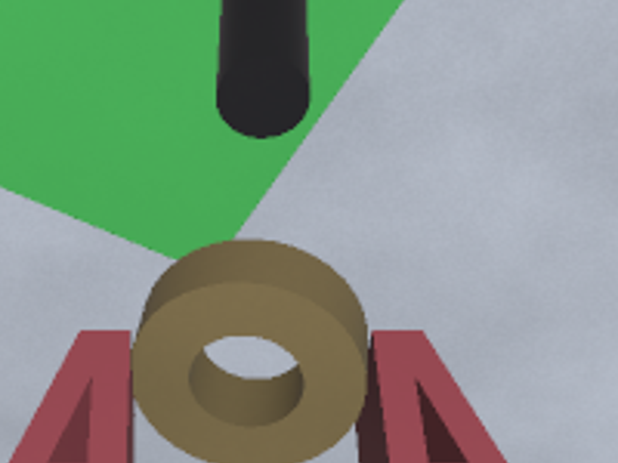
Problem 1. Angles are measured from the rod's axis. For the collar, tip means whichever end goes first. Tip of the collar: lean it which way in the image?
Left

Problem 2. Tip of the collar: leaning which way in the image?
Right

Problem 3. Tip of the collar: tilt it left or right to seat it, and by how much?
Left by 4.9°

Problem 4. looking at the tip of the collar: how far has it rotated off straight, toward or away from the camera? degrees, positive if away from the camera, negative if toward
+9.2°

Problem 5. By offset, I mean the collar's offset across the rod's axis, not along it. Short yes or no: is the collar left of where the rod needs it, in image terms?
Yes

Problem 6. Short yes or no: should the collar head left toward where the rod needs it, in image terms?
No

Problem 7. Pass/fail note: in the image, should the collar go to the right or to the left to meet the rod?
To the right

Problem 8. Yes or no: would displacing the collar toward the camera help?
Yes
